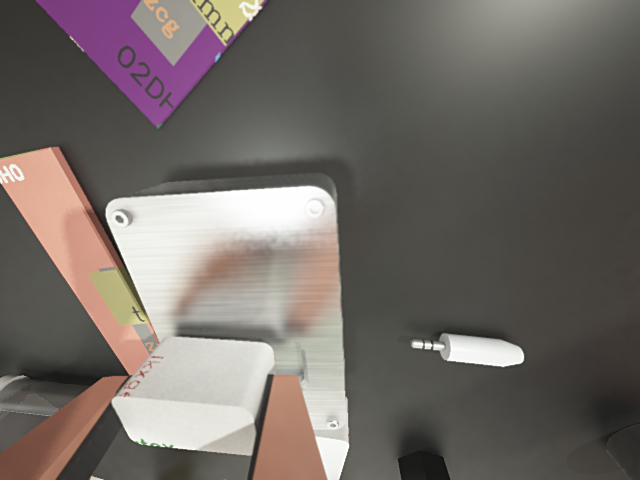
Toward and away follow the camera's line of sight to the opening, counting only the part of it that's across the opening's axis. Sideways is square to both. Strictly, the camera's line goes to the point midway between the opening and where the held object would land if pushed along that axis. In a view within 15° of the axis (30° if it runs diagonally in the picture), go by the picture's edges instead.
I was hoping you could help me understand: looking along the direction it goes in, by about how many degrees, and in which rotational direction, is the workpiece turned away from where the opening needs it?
4° clockwise
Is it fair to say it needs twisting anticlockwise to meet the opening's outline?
Yes
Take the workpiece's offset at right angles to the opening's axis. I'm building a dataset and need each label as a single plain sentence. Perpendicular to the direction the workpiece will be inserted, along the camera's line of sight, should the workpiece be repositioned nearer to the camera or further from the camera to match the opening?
It should be repositioned further from the camera.
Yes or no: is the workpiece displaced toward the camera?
Yes
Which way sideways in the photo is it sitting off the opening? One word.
left
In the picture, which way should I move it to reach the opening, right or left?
right
